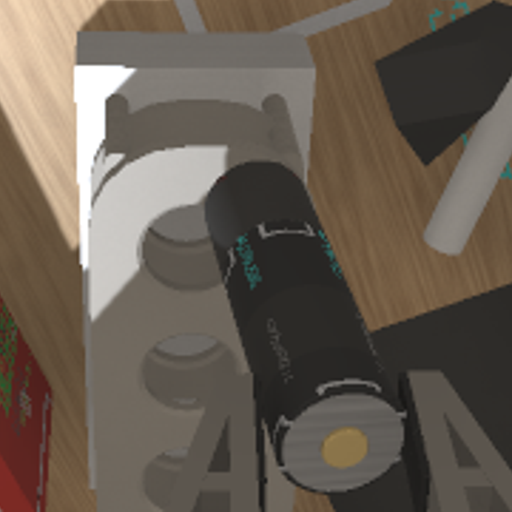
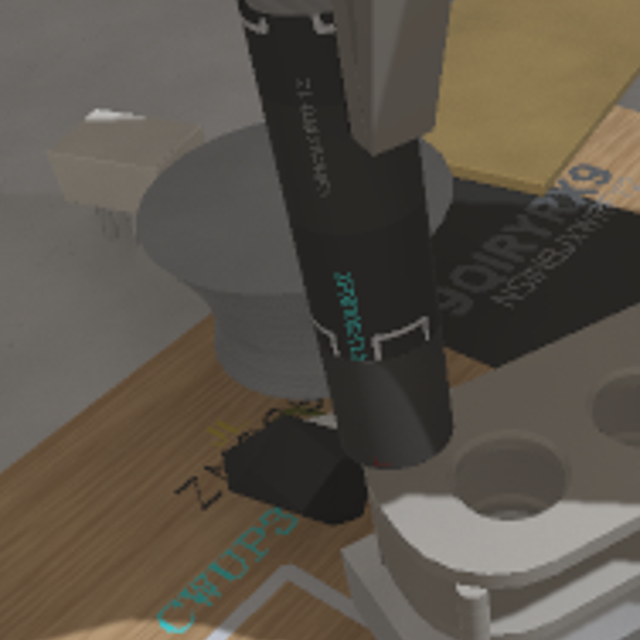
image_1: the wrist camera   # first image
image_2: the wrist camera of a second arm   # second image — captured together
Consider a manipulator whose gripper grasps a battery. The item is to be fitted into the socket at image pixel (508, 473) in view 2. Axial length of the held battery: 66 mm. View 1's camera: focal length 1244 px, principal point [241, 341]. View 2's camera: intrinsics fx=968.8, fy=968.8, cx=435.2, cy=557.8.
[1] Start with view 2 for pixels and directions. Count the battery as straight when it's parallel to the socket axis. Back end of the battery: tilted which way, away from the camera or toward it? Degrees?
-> Away from the camera, 4°
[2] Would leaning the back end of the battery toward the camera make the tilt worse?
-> No
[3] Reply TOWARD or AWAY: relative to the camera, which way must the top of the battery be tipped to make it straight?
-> TOWARD
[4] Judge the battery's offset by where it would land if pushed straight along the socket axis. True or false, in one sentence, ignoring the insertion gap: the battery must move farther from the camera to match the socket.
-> False, it must not move farther from the camera.
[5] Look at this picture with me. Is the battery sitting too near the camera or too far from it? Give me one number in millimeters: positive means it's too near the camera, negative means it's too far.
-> -2 mm
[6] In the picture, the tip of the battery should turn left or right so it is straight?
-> left
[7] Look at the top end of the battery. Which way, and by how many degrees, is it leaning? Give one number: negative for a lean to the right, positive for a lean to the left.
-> +2°
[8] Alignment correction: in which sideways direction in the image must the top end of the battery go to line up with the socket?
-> Right
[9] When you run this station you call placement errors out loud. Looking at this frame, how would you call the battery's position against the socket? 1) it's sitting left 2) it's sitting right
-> 1
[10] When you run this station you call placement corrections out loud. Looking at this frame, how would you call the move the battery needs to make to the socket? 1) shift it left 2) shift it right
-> 2
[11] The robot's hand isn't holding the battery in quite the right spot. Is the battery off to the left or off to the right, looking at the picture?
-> It's off to the left.
